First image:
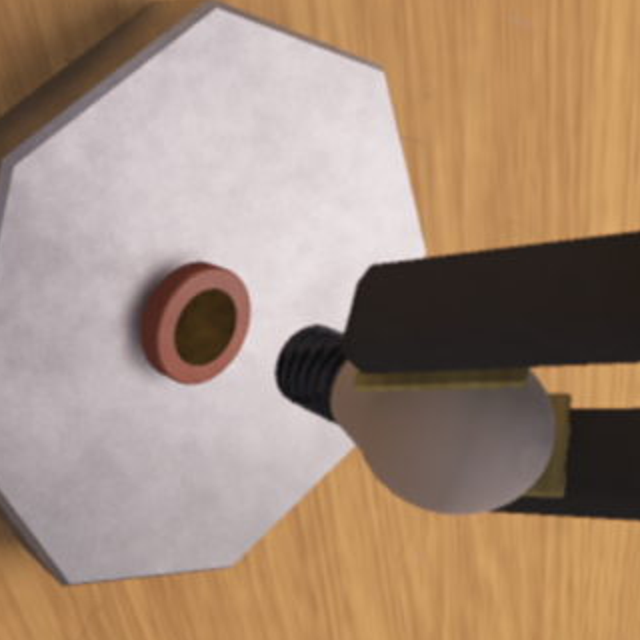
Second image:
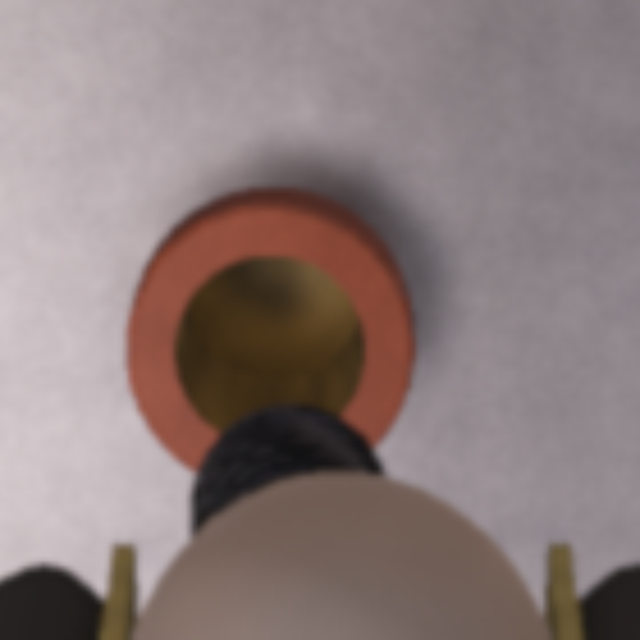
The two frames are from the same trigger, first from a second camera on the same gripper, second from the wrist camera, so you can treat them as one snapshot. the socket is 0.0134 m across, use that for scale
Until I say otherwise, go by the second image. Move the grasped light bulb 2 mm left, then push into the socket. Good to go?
Not yet. Swing the grasped light bulb's back end 7 deg left and 4 deg farther from the camera, pivoting on its leading end. Then make that move, and push it straight in.
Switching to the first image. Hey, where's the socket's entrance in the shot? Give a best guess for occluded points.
(206, 327)
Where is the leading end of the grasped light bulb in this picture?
(306, 363)
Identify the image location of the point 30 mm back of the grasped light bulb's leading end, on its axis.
(487, 441)
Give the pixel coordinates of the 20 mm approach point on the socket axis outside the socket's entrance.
(297, 366)
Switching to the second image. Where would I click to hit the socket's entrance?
(269, 351)
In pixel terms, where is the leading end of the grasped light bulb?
(287, 503)
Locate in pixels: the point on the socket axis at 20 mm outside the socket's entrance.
(257, 482)
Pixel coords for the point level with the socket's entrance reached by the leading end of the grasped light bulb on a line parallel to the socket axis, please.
(296, 353)
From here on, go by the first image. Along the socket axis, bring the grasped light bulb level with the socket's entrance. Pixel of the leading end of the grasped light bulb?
(201, 320)
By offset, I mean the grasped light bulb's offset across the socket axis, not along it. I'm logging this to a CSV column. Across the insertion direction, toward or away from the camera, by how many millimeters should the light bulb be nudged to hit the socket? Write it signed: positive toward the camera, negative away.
-2
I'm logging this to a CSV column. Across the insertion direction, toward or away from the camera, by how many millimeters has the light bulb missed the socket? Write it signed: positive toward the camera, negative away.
2
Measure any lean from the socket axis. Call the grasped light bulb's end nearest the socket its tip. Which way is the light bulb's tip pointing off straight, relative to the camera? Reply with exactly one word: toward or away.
away
